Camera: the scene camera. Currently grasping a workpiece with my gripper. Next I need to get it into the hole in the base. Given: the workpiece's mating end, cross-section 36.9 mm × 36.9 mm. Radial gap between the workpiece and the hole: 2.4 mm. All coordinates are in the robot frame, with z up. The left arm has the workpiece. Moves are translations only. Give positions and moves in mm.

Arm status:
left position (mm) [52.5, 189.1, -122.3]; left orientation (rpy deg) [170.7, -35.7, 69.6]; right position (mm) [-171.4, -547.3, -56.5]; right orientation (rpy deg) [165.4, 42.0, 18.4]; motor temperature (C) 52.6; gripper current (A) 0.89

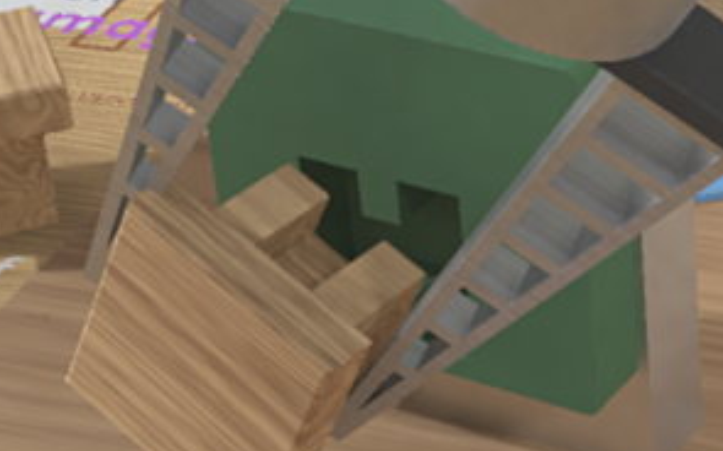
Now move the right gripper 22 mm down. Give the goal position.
[-171.4, -547.3, -78.5]
